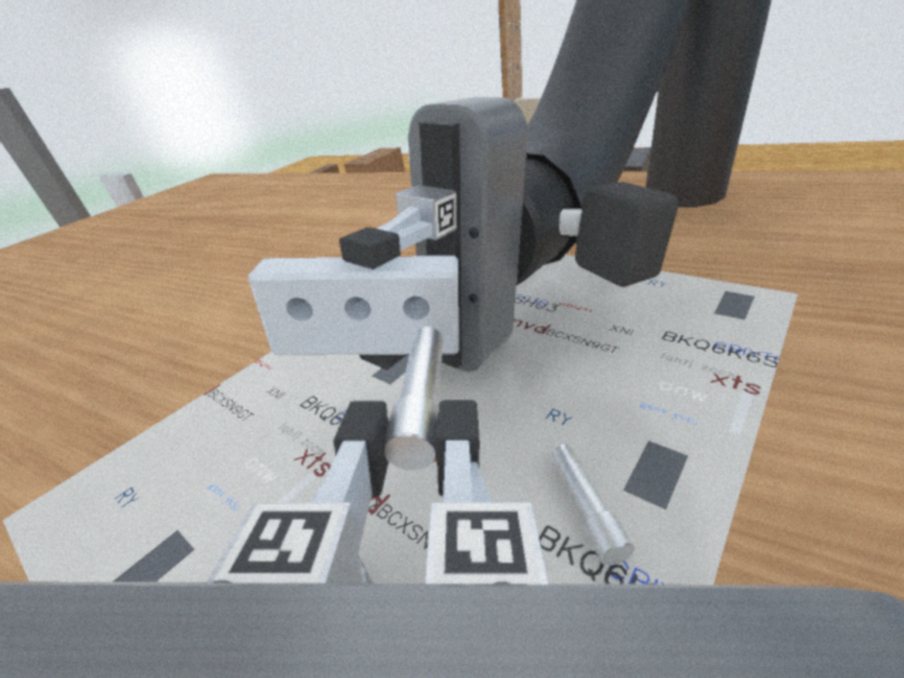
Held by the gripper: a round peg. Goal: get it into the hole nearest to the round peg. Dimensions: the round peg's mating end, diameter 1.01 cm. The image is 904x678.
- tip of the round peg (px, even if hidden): (428, 339)
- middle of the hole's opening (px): (416, 308)
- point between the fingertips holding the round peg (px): (414, 428)
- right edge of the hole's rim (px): (429, 310)
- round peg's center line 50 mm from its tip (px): (409, 452)
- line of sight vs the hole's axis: 29 deg
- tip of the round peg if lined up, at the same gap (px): (409, 347)
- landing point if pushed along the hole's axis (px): (432, 300)
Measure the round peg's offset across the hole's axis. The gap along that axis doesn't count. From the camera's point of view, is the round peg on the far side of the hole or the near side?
The near side
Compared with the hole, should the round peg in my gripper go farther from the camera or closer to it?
It should go farther from the camera.
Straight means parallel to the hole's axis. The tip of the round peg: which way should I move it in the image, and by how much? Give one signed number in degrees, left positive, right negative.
2°
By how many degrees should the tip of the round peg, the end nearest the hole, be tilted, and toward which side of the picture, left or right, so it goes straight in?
2° to the left
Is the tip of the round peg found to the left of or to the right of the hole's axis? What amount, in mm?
right, 5.8 mm
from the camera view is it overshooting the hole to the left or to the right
to the right
